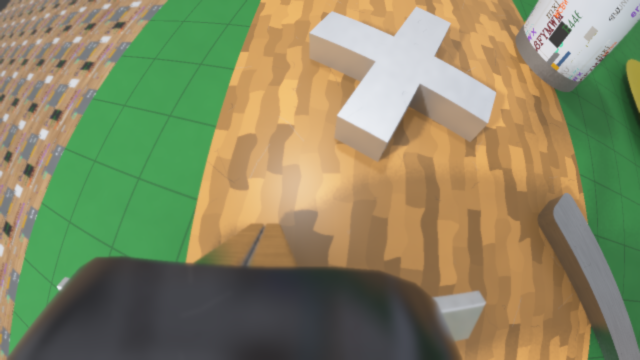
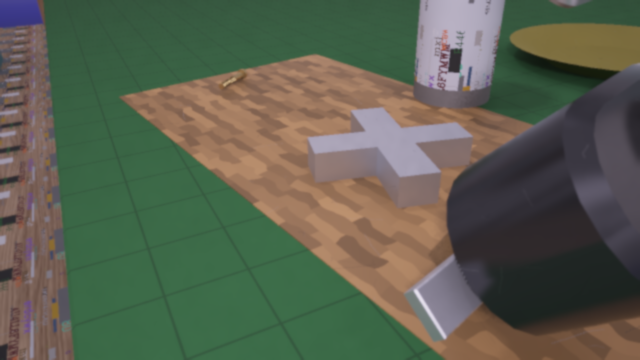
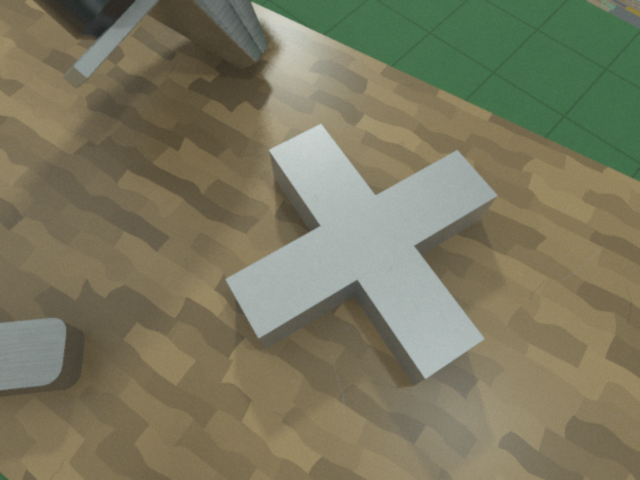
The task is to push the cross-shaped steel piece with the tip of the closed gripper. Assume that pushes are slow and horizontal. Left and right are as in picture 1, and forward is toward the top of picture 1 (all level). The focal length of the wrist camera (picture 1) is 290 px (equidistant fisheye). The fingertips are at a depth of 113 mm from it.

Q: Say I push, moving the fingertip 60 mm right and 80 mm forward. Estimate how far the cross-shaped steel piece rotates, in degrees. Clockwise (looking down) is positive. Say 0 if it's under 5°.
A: 0

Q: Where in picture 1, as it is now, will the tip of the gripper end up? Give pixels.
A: (392, 80)

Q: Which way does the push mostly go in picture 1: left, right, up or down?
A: up

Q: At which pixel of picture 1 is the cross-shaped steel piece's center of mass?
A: (401, 70)
